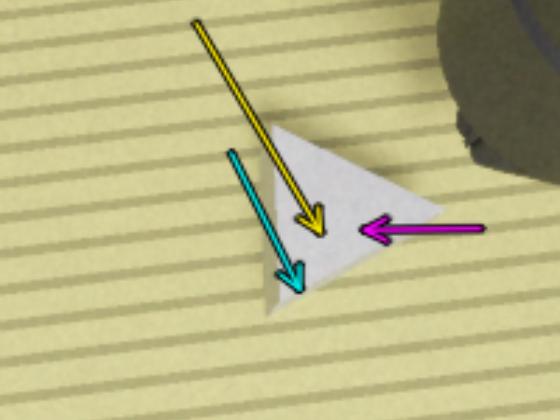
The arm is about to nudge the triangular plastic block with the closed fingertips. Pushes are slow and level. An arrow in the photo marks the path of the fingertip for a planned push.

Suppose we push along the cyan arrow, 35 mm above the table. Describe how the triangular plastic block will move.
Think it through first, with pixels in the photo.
The push goes from (231, 152) to (299, 289).
In the photo, it goes mostly down.
The center of mass is at (322, 223). Projected to the push's height, it's at (330, 213).
The push's line passes left of the center of mass.
Pushing down, left of the center of mass, turns it counterclockwise.
Answer: It slides, and turns counterclockwise by about 20° (seen from above).
